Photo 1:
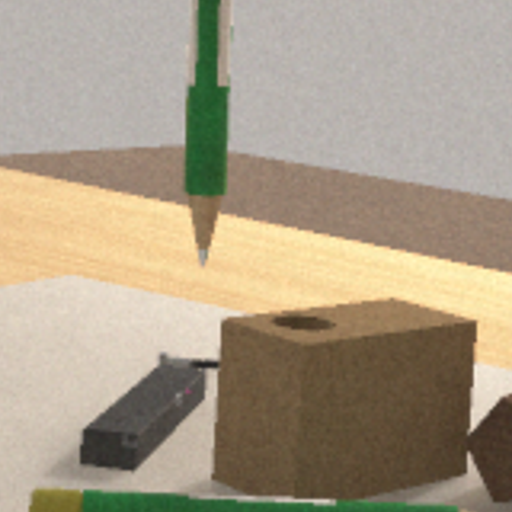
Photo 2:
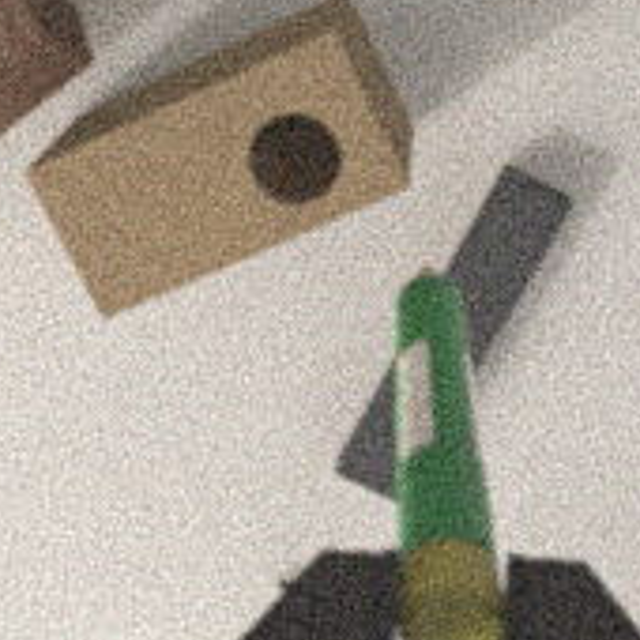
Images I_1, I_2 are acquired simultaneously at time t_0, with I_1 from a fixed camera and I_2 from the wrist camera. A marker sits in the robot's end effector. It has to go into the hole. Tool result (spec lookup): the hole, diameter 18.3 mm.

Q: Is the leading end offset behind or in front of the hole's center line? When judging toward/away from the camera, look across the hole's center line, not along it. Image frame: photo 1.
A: Behind
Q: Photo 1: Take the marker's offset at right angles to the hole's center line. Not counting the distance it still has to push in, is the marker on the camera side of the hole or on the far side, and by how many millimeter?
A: On the far side, 9 mm.
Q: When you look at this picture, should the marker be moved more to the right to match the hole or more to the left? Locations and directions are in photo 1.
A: right
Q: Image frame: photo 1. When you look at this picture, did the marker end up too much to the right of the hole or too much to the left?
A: left
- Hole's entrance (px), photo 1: (303, 323)
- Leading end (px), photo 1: (202, 267)
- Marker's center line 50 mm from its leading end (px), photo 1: (208, 91)
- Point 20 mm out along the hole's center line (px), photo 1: (308, 251)
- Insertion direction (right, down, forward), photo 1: [-0.06, 1.00, 0.07]
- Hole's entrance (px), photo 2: (294, 159)
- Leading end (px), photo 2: (426, 266)
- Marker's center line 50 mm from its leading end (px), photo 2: (433, 370)
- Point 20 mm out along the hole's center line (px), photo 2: (284, 189)
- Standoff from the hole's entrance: 12 mm
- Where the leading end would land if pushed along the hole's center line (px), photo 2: (426, 245)
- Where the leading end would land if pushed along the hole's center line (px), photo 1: (200, 309)
